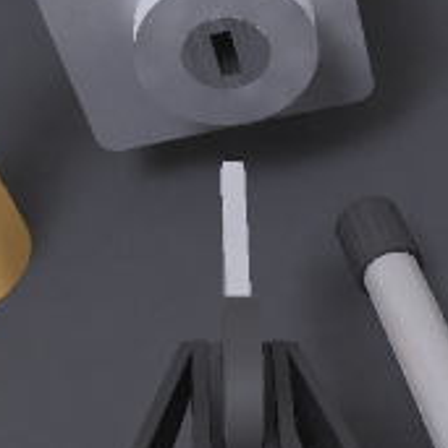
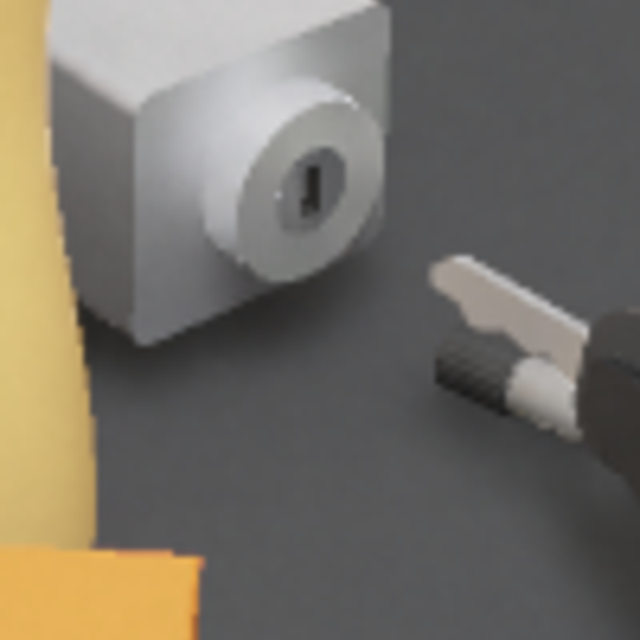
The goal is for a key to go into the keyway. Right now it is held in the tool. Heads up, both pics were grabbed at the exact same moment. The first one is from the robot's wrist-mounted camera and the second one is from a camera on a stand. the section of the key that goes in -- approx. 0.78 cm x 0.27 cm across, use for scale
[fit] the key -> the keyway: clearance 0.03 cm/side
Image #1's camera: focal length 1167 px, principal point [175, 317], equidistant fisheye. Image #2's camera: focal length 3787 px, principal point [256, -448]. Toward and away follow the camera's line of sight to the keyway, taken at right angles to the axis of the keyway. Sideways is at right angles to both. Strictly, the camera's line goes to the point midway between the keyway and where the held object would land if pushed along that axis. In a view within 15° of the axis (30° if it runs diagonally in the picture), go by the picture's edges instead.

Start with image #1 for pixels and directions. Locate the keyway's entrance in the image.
[226, 53]
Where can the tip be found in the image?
[232, 170]
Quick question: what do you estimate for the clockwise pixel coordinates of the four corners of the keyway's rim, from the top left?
[208, 34], [229, 30], [242, 72], [222, 76]
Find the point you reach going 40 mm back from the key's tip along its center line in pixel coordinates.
[239, 396]
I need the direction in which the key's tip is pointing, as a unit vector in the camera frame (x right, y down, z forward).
[0.01, -0.72, 0.69]
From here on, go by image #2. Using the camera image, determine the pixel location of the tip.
[438, 273]
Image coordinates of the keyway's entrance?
[310, 191]
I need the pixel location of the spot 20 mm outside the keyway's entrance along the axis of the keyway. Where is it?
[403, 250]
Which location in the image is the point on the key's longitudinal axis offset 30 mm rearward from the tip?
[590, 363]
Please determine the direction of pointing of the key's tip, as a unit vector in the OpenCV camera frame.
[-0.64, -0.27, 0.72]
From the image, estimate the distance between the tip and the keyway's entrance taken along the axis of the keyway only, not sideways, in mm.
27 mm
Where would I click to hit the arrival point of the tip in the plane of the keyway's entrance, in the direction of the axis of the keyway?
[310, 191]
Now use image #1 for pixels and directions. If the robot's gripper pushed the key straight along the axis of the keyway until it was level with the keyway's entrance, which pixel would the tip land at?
[226, 54]
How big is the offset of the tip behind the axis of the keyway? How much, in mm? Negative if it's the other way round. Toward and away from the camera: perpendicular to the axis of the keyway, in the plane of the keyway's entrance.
0
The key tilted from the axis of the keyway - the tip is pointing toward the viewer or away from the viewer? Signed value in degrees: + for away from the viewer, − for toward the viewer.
2
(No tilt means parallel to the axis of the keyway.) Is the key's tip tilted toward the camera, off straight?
No.
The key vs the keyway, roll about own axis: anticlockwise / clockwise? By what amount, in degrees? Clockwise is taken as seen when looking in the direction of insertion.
Clockwise, 16°
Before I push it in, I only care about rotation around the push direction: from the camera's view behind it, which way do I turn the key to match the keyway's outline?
Counterclockwise
